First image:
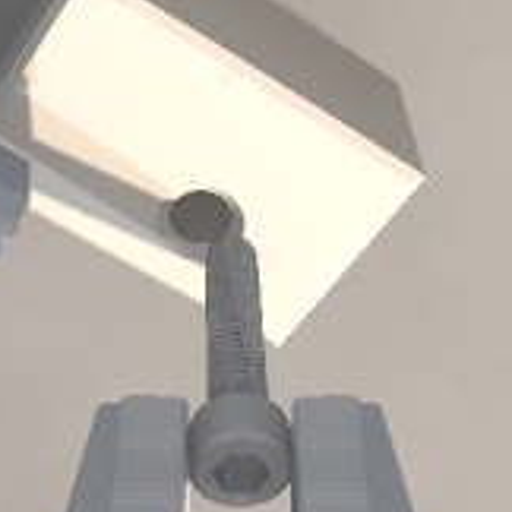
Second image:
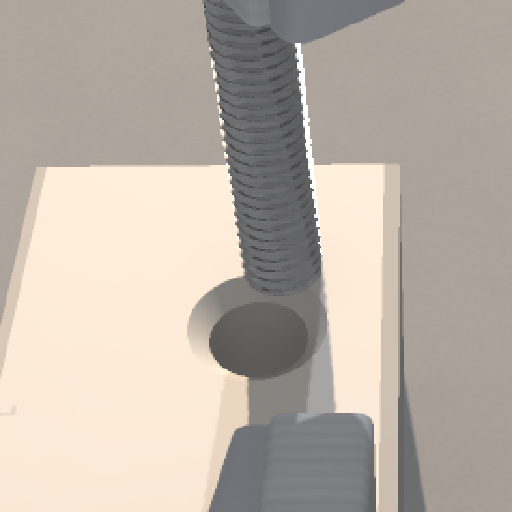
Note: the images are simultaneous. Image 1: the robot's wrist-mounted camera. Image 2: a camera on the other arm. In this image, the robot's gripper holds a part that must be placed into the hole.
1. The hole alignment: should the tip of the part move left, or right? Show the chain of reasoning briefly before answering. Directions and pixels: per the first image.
Tip at [231, 256], hole at [200, 223]
Gap along the axis ≈ 0.3 mm
Pushed straight in, it lands at [231, 255]
Its miss has a component of 32.4 px right
Scale that way ≈ 6.67 px/mm
Offset = 32.4 / 6.67 = 4.9 mm
=> Left
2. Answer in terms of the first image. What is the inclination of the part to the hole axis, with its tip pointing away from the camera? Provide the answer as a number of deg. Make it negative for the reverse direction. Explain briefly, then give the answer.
If it were straight, the part would be seen about 33° from end-on
It's seen about 32° from end-on
Its back end leans 33 - 32 = 1° towards the camera, so its tip points away from the camera
=> 1
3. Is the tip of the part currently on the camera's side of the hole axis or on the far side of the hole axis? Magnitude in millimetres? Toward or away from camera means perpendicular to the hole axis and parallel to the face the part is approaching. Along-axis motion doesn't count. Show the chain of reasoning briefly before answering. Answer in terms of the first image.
The first image: tip at [231, 256], hole at [200, 223]
The second image: tip at [283, 268], hole at [257, 325]
Let g be the gap along the axis, d the offset away from the first image's camera, and s the offset to the right in the first image
s ≈ 4.9 mm
In the first image it looks 4.7 mm out along the axis: 0.52 g + 0.86 d - 0.02 s = 4.7
In the second image it looks 3.0 mm across the axis (right is positive): 0.92 d - 0.4 s = 3.0
Solving: g = 0.3 mm, d = 5.4 mm
=> 5.4 mm to the far side
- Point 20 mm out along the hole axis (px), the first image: [195, 301]
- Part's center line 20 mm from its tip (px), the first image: [234, 334]
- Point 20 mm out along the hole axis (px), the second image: [241, 172]
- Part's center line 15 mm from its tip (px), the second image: [268, 154]
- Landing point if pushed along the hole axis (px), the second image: [283, 270]
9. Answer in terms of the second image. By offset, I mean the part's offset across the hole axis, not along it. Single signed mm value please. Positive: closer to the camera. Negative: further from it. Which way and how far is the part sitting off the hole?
-6.7
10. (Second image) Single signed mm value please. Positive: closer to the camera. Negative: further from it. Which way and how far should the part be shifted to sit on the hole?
6.7
